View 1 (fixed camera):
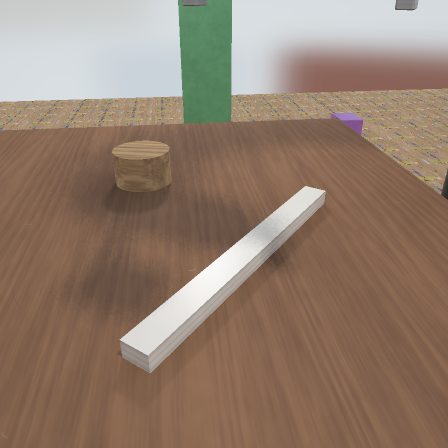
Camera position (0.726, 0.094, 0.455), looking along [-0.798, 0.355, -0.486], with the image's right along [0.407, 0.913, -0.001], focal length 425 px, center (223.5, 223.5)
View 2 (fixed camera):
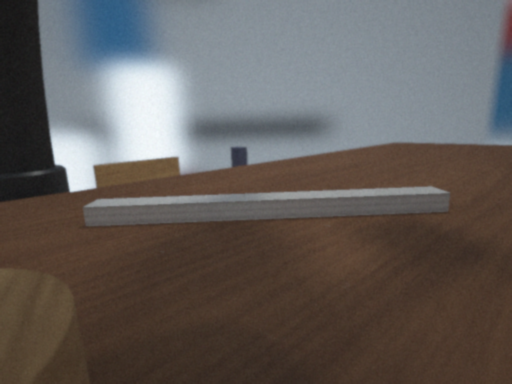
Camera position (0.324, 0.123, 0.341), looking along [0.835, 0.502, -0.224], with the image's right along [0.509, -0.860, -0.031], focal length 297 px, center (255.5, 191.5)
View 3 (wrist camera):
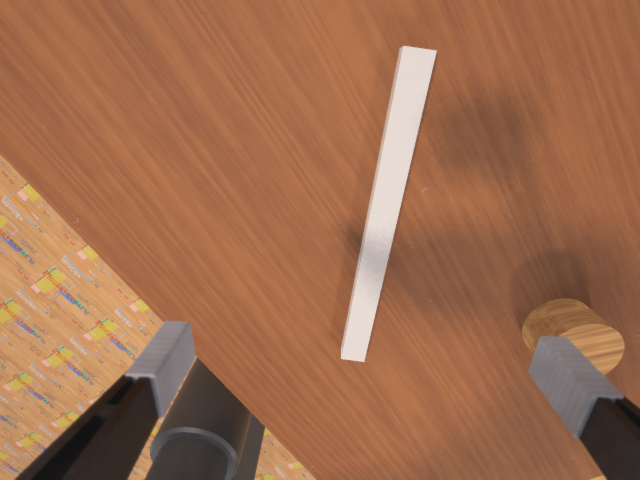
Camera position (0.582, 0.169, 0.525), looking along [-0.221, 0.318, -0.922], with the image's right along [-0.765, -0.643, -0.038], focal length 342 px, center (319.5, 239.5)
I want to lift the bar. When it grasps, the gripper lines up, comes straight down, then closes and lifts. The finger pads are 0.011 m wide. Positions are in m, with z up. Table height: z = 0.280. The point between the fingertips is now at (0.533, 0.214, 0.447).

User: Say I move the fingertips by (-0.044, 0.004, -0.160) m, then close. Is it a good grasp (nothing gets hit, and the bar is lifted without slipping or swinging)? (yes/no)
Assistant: yes
